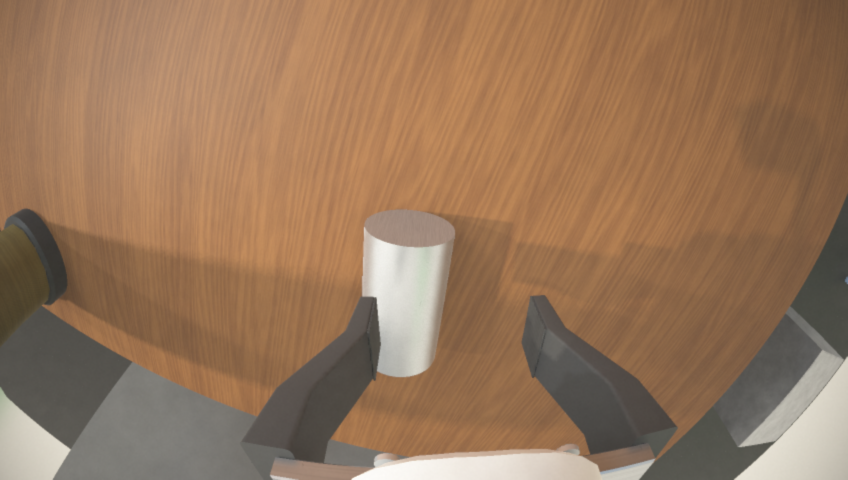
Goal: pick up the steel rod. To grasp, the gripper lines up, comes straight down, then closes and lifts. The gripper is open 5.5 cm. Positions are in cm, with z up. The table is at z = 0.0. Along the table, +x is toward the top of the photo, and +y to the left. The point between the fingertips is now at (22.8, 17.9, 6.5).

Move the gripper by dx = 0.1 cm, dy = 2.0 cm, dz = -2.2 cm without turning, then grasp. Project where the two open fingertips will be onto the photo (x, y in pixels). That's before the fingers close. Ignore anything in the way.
(338, 286) and (468, 287)

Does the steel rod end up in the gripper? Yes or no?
No
